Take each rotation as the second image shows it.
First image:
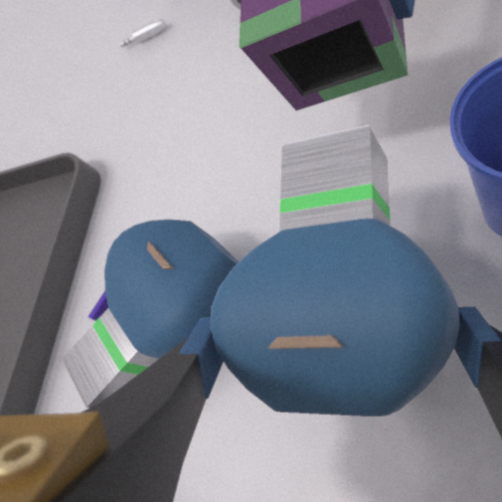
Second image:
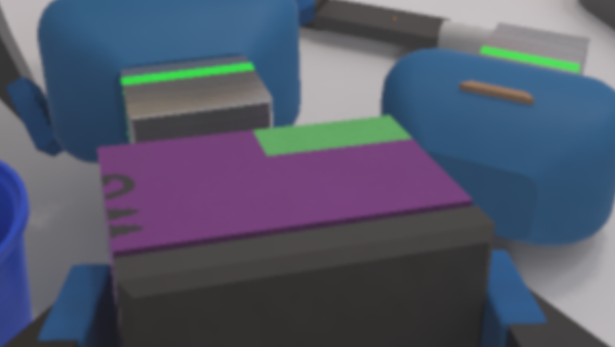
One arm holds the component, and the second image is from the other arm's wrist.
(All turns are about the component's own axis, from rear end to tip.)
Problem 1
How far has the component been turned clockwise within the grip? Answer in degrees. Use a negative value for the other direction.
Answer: 21.8
